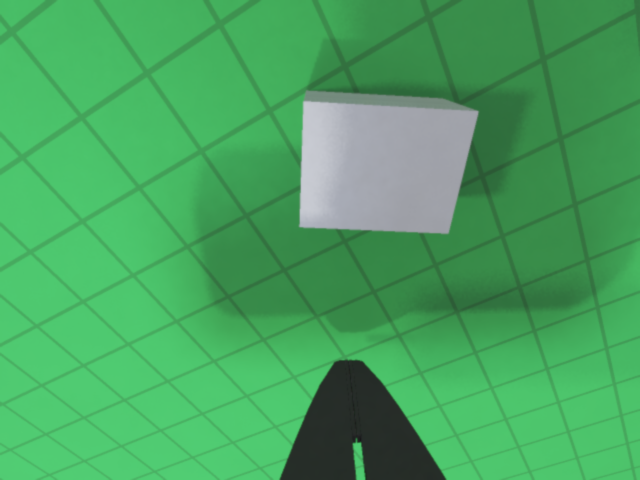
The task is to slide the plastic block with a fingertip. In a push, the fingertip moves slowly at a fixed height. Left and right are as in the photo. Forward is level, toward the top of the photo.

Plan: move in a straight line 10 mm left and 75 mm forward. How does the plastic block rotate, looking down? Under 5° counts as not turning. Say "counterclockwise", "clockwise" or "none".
clockwise

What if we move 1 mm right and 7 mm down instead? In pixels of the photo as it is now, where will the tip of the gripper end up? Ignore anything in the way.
(349, 349)
